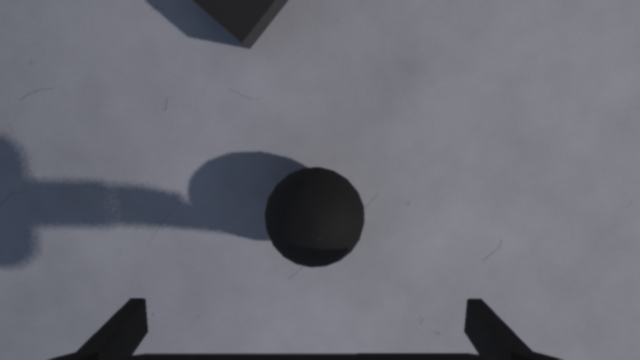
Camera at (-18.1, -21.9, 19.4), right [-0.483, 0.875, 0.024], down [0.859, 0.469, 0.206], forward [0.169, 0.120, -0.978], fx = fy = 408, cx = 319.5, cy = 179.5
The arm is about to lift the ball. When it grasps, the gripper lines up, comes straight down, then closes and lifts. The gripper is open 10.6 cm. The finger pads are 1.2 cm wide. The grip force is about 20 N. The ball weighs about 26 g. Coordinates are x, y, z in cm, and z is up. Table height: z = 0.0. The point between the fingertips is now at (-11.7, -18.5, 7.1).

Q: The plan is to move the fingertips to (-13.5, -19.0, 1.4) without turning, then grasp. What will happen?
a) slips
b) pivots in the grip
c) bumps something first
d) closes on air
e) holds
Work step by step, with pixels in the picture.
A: Open fingertips: (200, 213) and (431, 215)
Their height above the table: 1.4 cm
Way in: clear.
The fingers overlap it by 2.9 cm from their tips.
Width at the pads: 4.3 cm
Once gripped, the pads press on it head-on.
Weight: about 26 g
Center of mass: (314, 216), 0.1 cm horizontally from the middle of where it's gripped
The pads can hold that.
Answer: e

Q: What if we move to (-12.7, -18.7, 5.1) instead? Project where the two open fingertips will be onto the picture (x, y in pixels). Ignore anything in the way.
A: (173, 263) and (456, 264)

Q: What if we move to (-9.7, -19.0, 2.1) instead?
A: (160, 288) and (391, 288)

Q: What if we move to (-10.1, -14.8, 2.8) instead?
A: (244, 329) and (478, 328)

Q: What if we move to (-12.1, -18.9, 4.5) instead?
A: (165, 266) and (436, 267)

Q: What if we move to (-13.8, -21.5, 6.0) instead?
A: (99, 211) and (411, 213)
